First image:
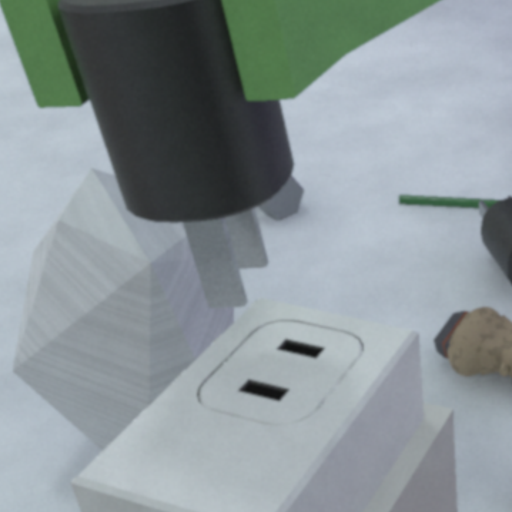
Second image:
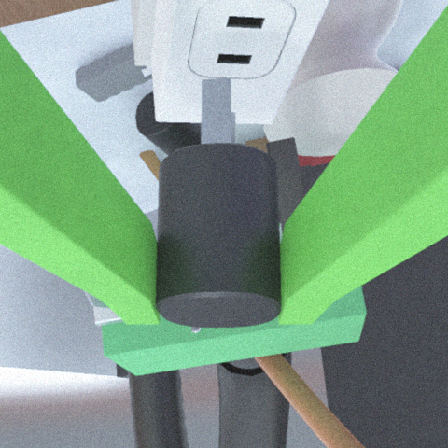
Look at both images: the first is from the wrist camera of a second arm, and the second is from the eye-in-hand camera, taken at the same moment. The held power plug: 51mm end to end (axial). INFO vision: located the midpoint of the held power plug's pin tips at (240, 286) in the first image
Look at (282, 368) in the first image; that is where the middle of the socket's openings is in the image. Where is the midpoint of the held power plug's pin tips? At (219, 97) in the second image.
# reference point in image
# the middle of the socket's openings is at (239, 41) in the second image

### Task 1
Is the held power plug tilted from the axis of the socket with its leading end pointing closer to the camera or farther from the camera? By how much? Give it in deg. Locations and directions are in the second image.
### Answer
Farther, 1.3°

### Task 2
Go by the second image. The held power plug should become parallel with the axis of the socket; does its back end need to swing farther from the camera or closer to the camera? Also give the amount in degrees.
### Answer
Farther, 1.3°

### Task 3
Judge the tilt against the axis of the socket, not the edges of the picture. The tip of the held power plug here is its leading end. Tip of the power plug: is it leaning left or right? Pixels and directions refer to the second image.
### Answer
Right.

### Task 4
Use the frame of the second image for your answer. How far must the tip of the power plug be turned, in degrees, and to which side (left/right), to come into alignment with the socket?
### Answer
5.1 degrees, left

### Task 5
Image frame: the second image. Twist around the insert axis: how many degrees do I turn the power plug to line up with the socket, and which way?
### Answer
15.9°, clockwise

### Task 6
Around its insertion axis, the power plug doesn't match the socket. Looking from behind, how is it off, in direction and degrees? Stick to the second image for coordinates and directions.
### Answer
Counter-clockwise by 15.9°

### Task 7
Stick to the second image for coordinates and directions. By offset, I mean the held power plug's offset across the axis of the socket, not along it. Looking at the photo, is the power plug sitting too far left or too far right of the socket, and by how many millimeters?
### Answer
Too far left, 6.0 mm

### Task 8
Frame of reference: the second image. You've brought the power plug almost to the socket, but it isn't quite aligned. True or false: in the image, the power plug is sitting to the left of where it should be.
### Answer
True

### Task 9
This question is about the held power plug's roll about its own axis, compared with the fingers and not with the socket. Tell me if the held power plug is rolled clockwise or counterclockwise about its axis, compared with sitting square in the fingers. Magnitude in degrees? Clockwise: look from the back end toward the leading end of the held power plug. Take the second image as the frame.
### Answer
Counterclockwise, 5.3°

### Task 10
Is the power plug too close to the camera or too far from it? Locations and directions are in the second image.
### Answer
Too close
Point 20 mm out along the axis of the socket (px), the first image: (266, 272)
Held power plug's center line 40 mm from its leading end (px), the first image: (175, 55)
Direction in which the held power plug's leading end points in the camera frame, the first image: [0.10, 0.83, 0.55]
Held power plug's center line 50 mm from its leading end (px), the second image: (219, 309)
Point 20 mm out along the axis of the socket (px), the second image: (248, 117)
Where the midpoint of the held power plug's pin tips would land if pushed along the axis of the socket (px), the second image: (213, 37)
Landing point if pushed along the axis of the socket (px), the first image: (254, 358)

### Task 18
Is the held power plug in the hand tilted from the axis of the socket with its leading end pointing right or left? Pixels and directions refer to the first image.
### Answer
Right

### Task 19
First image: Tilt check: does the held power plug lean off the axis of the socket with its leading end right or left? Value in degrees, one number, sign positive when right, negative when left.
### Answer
4.3

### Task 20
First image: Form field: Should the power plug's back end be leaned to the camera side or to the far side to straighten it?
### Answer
The back end should be leaned 3.1° to the camera side.

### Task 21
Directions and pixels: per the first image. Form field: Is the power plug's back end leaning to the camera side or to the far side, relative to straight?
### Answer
The back end leans 3.1° to the far side.
